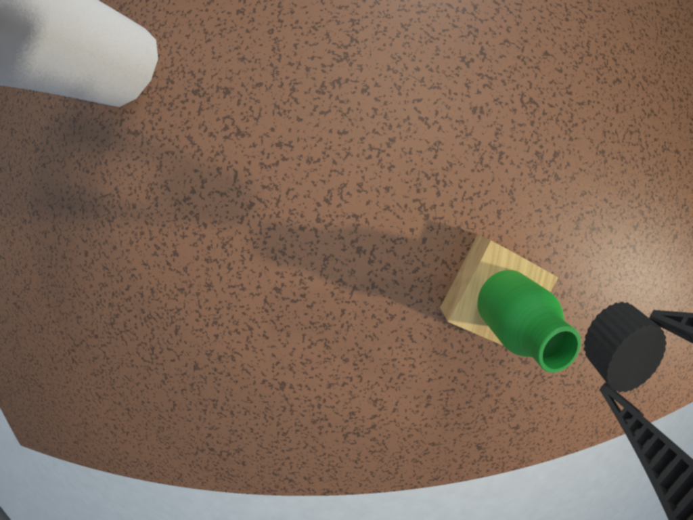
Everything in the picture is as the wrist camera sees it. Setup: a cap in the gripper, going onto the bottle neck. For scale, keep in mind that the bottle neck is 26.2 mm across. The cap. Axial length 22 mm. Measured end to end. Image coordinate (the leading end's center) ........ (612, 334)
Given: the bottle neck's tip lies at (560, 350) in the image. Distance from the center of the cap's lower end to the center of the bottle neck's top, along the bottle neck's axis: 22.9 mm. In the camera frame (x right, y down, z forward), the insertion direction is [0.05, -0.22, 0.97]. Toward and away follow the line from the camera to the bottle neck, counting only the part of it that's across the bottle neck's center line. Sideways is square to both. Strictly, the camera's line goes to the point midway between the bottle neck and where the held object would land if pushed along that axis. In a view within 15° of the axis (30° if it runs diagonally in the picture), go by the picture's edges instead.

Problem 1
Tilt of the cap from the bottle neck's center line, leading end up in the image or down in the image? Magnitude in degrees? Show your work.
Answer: Leading end at (612, 334)
20 mm back along its center line: (635, 357)
If it were straight, that would be at (638, 353)
The difference has a component of 5.4 px down in the image
At about 2.45 px/mm, that's 5.4 / 2.45 = 2.2 mm
Its rear end leans asin(2.2 / 20) = 6° that way, so its leading end points up in the image
So: 6° up
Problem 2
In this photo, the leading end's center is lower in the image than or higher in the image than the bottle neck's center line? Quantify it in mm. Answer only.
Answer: 21.8 mm higher
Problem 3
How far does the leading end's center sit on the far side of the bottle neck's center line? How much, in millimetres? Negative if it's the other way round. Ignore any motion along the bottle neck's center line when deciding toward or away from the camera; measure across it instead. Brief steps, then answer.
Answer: Leading end at (612, 334), bottle neck at (560, 350)
Gap along the axis ≈ 22.9 mm
Pushed straight on, it lands at (587, 316)
Its miss has a component of 0.9 px farther from the camera
Scale that way ≈ 1.4 px/mm
Offset = 0.9 / 1.4 = 0.6 mm
So: 0.6
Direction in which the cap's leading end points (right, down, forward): [0.12, -0.30, 0.95]
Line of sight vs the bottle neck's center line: 42°
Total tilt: 6°
